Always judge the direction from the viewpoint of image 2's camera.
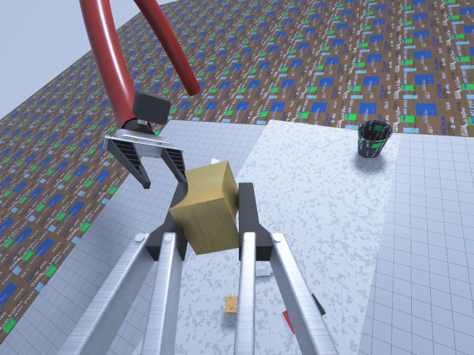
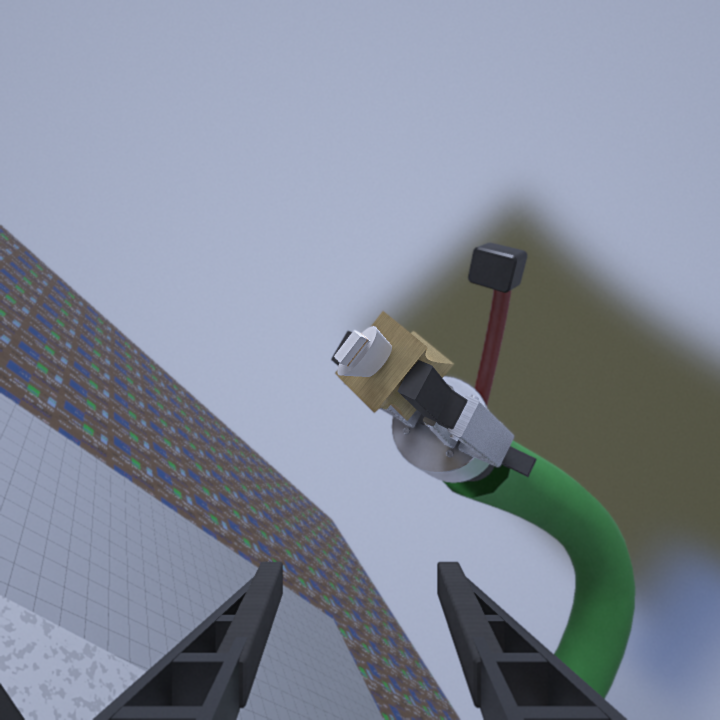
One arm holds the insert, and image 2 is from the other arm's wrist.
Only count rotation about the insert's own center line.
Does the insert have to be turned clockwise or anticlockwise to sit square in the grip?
Anticlockwise
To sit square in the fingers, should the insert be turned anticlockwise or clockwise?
Anticlockwise
